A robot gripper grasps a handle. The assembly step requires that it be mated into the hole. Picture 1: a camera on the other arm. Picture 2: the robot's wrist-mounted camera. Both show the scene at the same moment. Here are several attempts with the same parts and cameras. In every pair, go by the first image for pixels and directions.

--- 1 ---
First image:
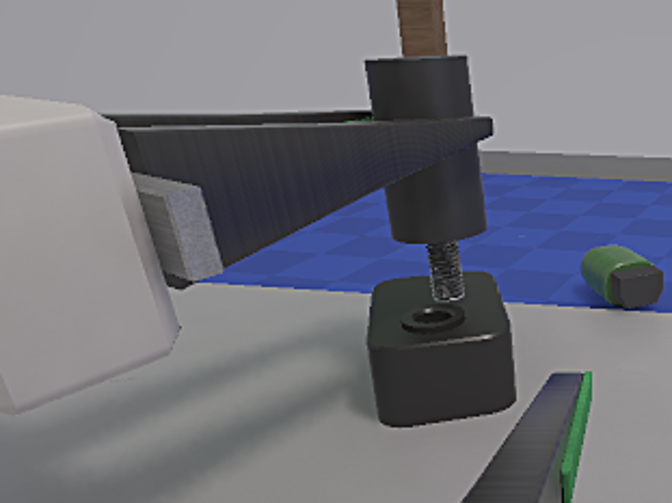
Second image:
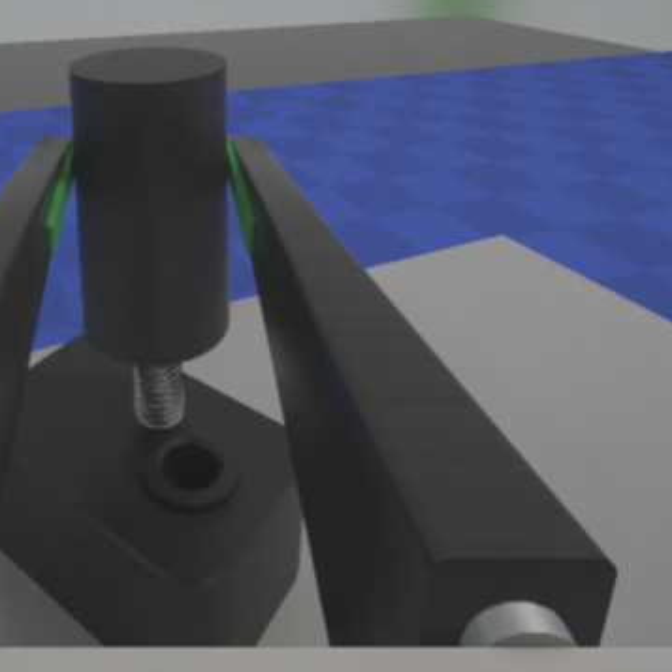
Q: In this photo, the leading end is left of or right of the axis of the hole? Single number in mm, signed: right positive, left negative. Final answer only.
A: +5.3
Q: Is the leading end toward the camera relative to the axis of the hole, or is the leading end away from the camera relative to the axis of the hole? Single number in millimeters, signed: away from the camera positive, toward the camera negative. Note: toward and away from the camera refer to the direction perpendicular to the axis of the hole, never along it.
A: +11.6
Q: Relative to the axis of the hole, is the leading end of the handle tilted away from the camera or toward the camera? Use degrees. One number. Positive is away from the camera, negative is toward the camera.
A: -2
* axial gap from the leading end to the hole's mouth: 0.9 mm

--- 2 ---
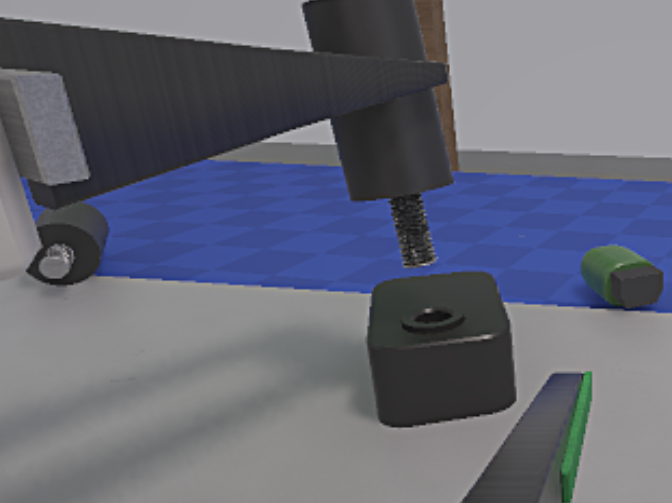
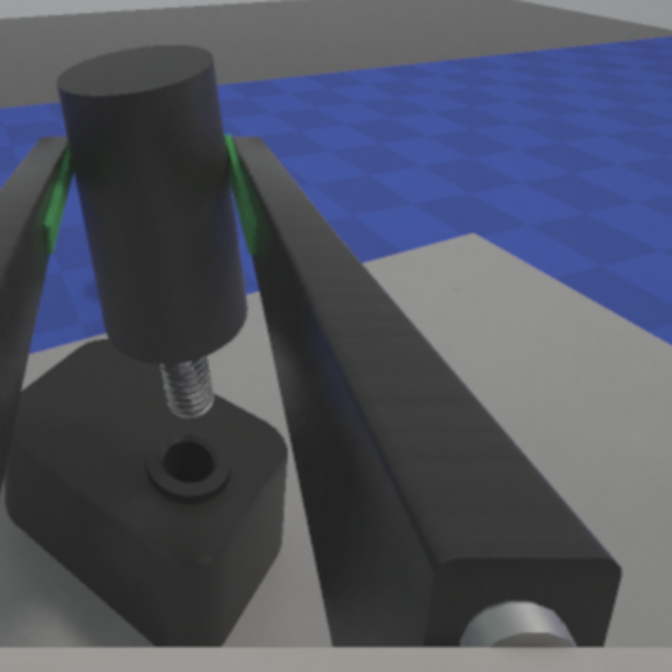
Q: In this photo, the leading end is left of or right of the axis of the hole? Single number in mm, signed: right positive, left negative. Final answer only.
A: -1.8
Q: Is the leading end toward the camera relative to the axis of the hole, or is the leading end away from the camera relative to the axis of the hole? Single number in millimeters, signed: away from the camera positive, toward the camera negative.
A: -1.4
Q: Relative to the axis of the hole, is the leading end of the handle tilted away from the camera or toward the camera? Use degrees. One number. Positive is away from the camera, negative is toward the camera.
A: -7
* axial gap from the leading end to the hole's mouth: 16.9 mm

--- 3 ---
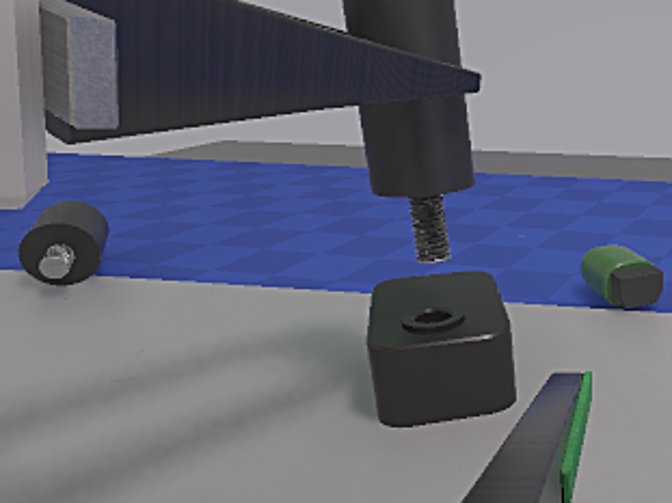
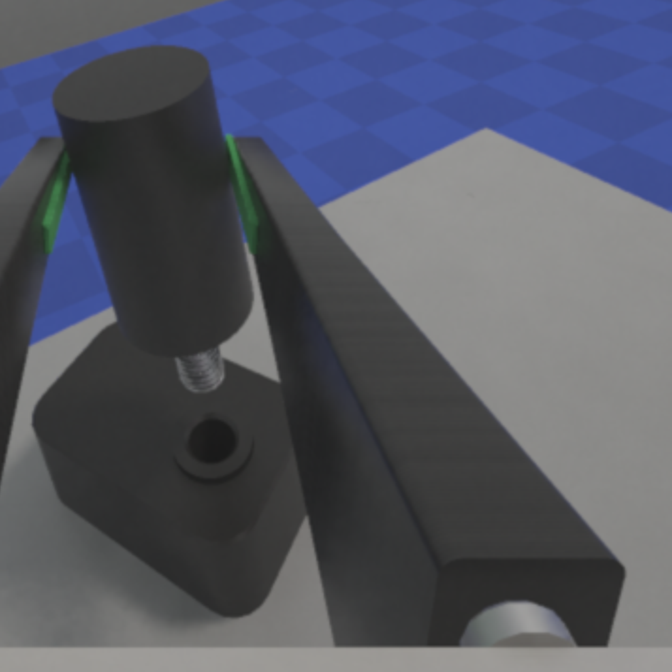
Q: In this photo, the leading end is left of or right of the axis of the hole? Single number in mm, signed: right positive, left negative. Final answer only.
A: +2.1
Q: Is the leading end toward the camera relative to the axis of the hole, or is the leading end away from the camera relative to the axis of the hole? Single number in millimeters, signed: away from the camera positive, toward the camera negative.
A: +0.7
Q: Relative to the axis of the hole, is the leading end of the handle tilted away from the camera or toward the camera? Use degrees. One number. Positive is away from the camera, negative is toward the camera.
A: -1
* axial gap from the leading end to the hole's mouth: 17.3 mm

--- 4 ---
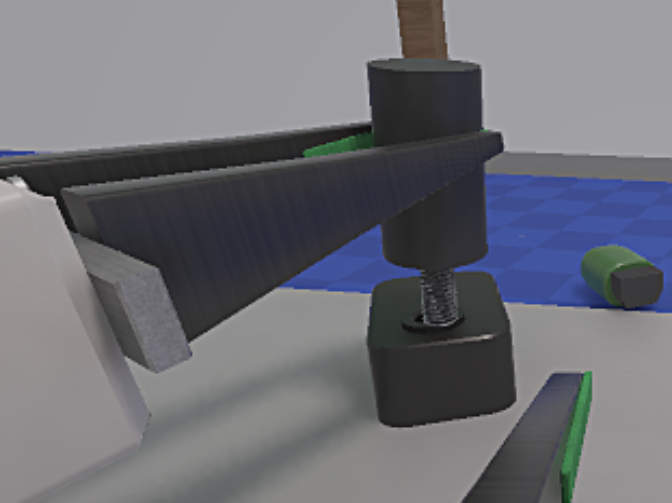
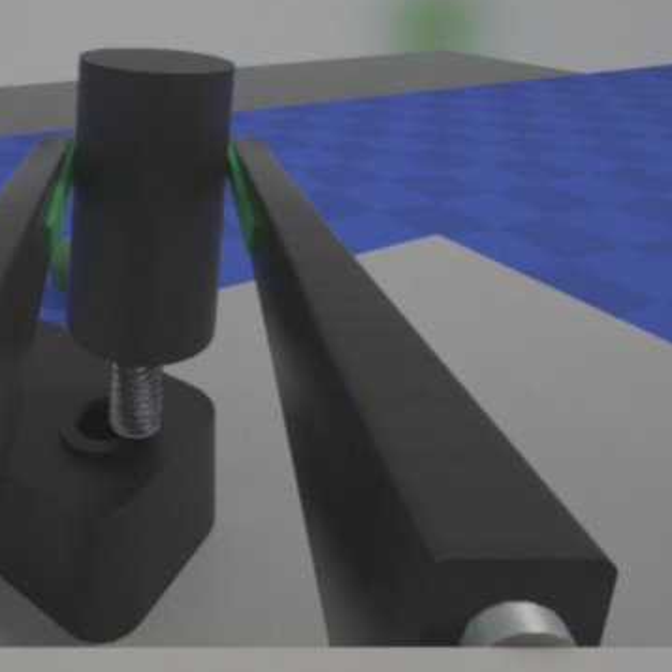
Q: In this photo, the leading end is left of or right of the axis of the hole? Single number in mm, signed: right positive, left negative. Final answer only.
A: +2.0
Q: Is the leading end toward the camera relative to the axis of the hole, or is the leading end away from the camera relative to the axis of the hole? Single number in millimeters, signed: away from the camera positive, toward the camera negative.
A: -6.0
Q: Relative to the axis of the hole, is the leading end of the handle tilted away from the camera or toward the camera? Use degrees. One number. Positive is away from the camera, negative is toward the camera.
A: +3
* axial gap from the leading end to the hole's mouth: 0.5 mm
